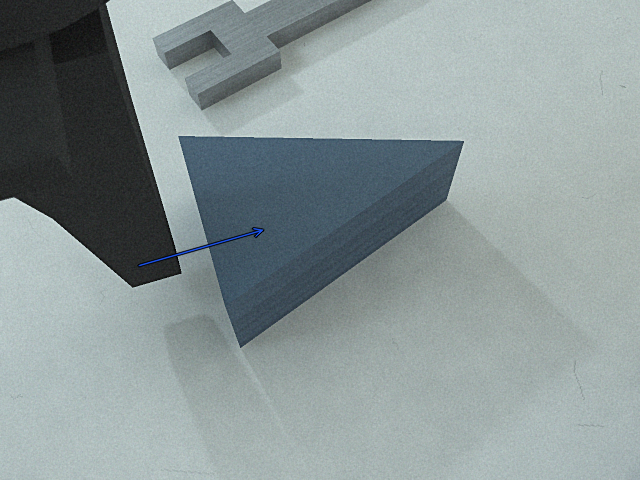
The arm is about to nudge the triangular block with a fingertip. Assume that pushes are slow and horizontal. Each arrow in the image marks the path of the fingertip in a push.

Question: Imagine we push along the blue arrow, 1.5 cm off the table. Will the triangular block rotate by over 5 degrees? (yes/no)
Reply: no

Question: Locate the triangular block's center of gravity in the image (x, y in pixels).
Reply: [294, 218]
